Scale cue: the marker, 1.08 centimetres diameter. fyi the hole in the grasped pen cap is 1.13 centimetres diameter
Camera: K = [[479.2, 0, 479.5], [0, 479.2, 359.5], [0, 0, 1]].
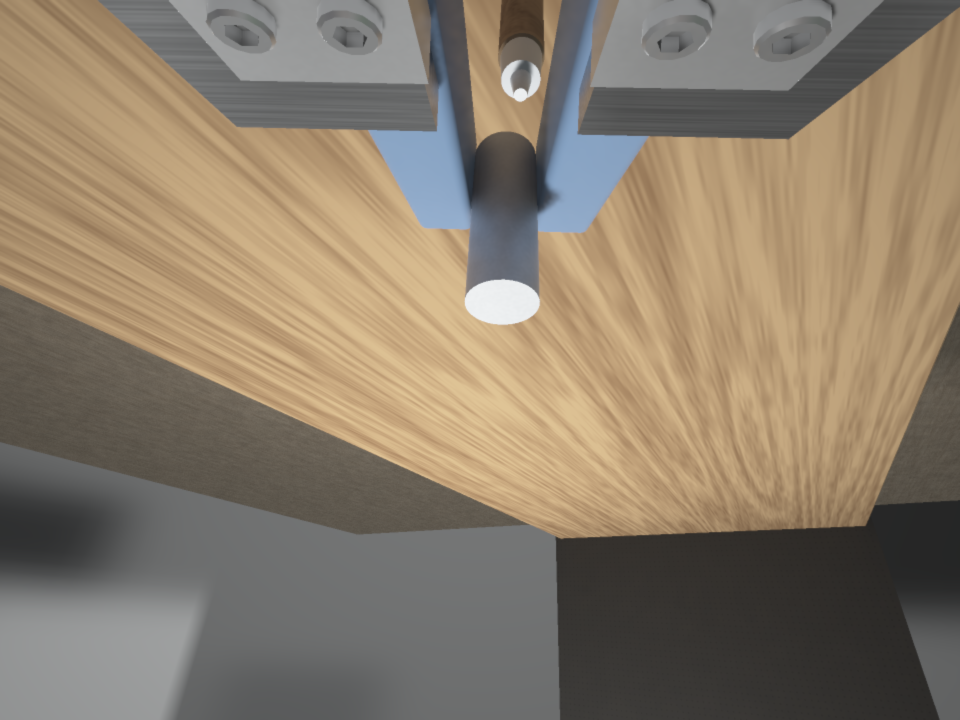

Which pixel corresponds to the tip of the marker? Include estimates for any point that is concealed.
[520, 95]

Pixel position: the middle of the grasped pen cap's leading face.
[505, 158]

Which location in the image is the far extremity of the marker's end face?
[520, 101]

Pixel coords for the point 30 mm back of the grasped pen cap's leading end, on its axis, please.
[503, 263]

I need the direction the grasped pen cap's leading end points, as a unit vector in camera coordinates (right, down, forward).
[0.04, -0.87, 0.49]

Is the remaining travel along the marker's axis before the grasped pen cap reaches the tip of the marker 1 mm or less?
No

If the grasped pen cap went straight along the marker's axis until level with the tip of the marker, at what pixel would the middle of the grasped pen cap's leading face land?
[508, 94]

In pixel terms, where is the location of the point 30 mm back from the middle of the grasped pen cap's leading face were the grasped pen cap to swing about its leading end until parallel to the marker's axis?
[501, 263]

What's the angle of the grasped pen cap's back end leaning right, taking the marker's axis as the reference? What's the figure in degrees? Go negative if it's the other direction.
1

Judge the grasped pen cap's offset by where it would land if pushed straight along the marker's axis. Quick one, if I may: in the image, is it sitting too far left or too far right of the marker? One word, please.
left

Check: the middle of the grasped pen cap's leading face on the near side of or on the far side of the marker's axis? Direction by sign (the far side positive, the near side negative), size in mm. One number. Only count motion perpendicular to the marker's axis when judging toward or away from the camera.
-0.2
